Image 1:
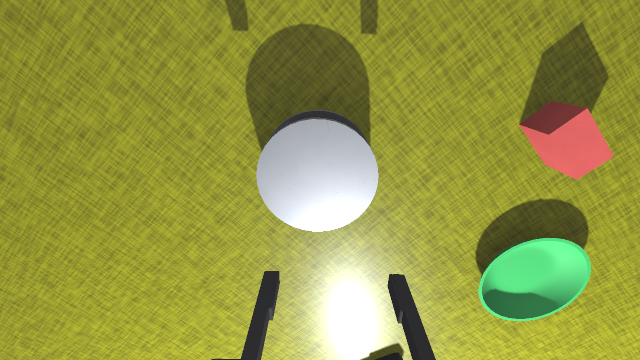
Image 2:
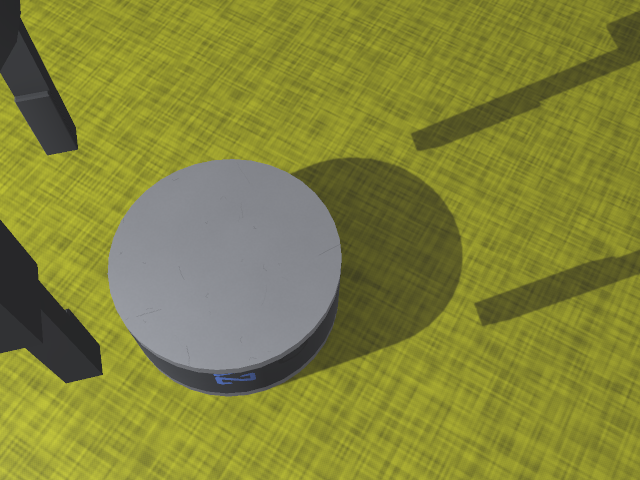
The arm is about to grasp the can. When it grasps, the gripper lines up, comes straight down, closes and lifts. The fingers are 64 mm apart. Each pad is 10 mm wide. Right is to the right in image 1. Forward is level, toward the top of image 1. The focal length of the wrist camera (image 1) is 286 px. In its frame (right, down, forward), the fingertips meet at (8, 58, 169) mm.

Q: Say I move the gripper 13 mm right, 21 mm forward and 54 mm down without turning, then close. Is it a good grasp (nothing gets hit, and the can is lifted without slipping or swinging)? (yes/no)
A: no

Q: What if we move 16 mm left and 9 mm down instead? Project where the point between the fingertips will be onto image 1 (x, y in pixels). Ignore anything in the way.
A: (307, 268)

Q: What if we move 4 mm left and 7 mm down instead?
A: (326, 269)

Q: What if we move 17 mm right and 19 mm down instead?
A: (358, 257)

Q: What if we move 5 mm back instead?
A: (333, 285)
